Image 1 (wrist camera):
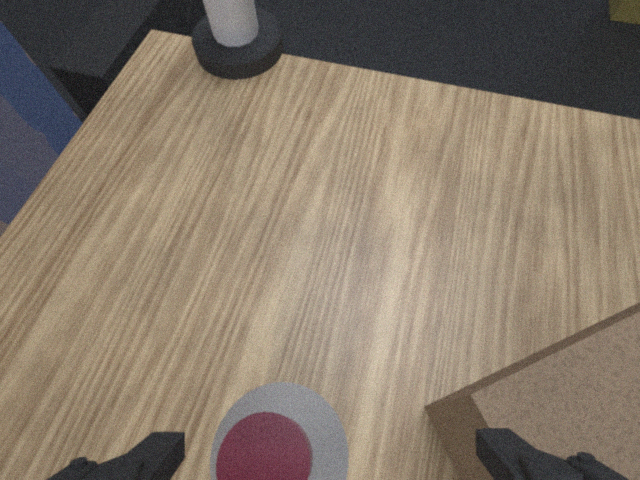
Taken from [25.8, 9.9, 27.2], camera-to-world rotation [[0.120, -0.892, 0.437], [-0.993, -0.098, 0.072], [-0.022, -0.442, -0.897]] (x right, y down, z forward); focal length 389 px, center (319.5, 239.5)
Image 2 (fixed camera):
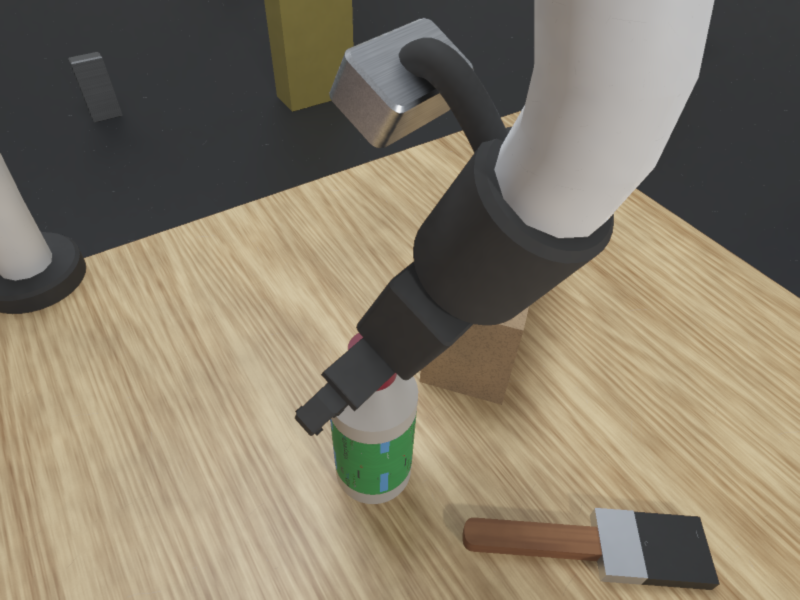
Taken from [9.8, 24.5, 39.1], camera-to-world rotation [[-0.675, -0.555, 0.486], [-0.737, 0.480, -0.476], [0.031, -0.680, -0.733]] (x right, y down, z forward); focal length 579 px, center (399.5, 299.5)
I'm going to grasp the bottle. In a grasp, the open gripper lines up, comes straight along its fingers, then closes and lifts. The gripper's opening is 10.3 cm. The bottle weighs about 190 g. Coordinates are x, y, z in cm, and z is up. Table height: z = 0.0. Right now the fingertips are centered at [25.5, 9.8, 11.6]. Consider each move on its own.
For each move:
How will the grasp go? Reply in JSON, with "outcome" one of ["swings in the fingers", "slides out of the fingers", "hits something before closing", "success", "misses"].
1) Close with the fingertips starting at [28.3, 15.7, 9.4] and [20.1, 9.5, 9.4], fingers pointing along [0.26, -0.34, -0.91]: {"outcome": "success"}
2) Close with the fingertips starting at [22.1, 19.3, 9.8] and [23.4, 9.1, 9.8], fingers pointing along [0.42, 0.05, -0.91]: {"outcome": "slides out of the fingers"}
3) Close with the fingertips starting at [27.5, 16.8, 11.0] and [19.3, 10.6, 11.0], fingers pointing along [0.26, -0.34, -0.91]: {"outcome": "misses"}
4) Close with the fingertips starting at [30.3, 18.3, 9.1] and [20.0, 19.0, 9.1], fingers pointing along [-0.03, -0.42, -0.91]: {"outcome": "misses"}
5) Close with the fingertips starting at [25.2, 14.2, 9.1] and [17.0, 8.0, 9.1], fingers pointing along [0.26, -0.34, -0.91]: {"outcome": "hits something before closing"}
